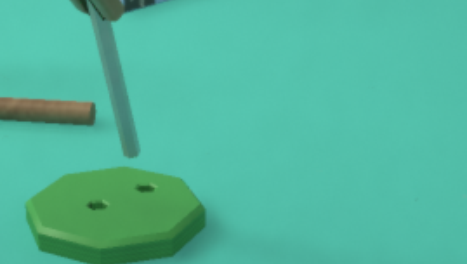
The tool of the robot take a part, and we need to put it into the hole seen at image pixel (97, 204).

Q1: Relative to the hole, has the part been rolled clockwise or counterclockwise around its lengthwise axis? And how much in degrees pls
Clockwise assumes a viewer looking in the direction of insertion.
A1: Unclear from this view: somewhere between 13 degrees clockwise and 33 degrees counterclockwise. I'd look again from closer, or from another side.

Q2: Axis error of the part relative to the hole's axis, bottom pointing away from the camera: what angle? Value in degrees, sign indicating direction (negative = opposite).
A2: 10

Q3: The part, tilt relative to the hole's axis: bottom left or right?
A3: right

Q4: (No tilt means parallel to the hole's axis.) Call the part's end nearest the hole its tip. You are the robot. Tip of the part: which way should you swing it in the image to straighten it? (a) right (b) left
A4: b
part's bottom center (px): (132, 154)
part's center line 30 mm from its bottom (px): (108, 53)
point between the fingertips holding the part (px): (103, 12)
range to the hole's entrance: 28.9 cm
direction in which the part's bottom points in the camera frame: [0.25, 0.80, 0.54]
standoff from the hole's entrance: 14.3 mm
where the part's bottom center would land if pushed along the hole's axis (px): (133, 204)
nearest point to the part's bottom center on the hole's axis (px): (95, 154)
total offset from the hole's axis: 9.5 mm
